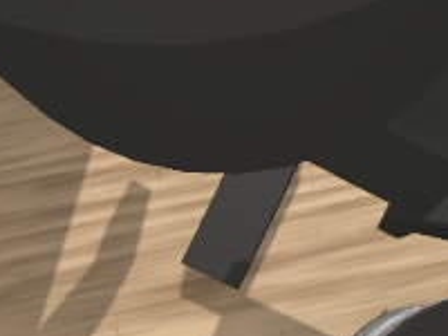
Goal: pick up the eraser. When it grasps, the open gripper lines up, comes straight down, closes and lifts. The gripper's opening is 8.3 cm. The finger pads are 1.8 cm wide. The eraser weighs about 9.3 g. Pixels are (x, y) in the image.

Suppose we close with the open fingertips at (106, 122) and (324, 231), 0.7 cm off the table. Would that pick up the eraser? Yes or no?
Yes
